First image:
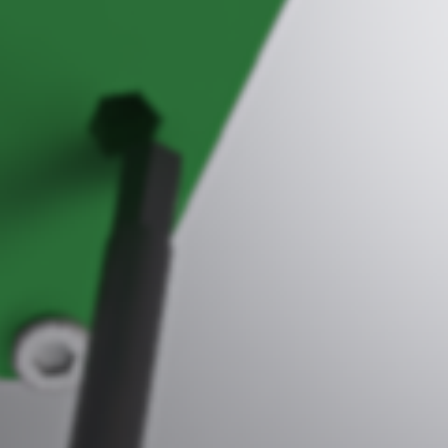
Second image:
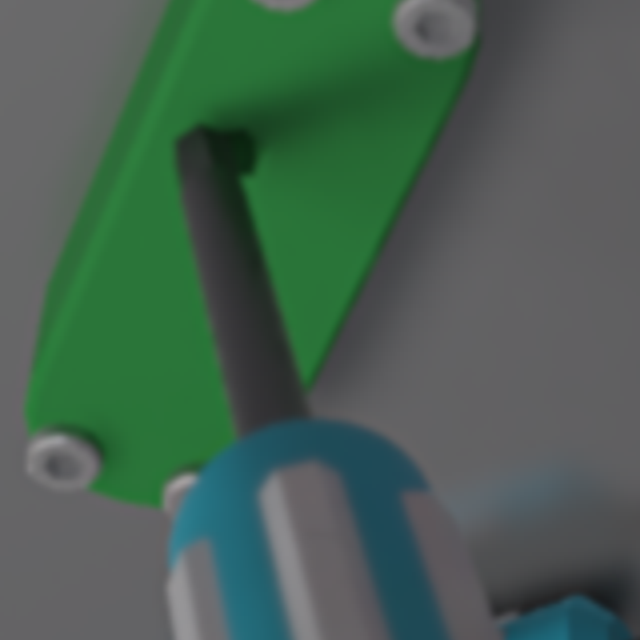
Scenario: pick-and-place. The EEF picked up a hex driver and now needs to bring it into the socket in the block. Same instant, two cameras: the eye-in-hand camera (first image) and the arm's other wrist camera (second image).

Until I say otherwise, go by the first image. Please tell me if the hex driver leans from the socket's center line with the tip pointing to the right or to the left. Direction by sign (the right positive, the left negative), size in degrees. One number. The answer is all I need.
+14

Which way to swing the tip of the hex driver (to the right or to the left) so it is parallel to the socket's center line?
Left

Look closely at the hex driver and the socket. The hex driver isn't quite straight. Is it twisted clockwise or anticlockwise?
anticlockwise

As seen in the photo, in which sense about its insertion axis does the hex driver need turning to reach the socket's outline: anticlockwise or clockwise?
clockwise

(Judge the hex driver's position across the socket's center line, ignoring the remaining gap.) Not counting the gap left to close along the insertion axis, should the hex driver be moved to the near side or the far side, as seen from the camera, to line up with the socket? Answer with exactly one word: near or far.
near

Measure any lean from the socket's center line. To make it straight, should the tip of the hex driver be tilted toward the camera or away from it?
The tip should be tilted 15° away from the camera.

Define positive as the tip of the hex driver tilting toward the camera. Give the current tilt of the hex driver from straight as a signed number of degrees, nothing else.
15
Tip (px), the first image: [153, 161]
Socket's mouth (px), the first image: [123, 124]
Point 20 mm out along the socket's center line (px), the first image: [144, 236]
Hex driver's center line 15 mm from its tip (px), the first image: [131, 295]
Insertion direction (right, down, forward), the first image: [-0.01, -0.47, 0.88]
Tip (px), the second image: [201, 150]
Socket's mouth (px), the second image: [231, 156]
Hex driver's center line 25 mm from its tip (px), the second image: [233, 273]
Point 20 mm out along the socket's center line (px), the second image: [214, 321]
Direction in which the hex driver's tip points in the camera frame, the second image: [-0.18, -0.20, 0.96]
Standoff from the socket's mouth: 2 mm
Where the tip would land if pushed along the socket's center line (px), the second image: [202, 135]
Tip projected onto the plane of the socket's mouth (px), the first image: [151, 150]

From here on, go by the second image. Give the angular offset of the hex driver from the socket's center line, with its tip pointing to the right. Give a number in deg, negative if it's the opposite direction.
-8

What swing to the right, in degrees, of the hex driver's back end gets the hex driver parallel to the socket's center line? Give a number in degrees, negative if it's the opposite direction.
-8
